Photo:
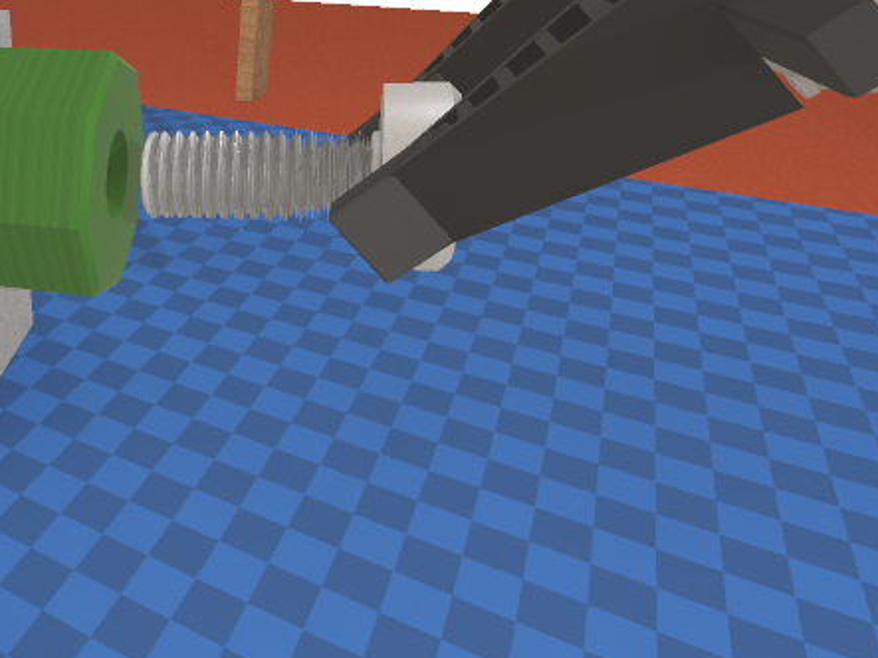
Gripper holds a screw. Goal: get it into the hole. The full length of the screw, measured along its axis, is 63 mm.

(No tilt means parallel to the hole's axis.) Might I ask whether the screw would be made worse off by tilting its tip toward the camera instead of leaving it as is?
No
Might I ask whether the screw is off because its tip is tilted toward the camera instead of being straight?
No
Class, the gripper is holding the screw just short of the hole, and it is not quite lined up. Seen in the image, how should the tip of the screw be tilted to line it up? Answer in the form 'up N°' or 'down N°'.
up 3°
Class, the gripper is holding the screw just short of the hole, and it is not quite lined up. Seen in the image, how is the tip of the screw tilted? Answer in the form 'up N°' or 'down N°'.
down 3°
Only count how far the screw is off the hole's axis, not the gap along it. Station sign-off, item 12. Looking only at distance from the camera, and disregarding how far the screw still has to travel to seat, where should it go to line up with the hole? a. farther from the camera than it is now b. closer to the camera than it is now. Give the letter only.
b
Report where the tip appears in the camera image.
[150, 174]
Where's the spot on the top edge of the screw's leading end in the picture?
[151, 134]
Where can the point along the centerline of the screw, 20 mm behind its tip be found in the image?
[238, 175]
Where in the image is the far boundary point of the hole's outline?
[127, 175]
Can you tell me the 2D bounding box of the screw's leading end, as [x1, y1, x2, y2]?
[140, 134, 160, 214]
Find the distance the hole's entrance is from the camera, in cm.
17.4 cm
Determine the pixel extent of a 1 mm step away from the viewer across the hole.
1.0
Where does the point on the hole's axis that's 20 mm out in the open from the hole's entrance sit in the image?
[206, 181]
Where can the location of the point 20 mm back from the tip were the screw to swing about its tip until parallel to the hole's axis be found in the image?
[239, 181]
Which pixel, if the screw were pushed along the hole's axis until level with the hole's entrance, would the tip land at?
[121, 172]
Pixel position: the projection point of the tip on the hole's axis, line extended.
[147, 177]
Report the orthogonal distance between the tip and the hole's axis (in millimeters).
4
